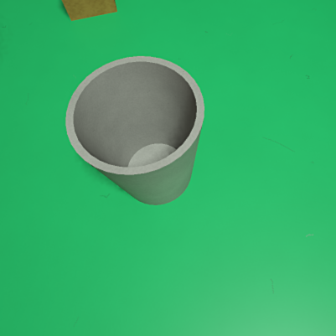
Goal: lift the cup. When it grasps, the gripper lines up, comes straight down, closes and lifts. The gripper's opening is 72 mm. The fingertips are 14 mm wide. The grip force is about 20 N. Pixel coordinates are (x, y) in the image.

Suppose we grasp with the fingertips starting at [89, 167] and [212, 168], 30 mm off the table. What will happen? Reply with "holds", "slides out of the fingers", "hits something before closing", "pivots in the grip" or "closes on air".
holds
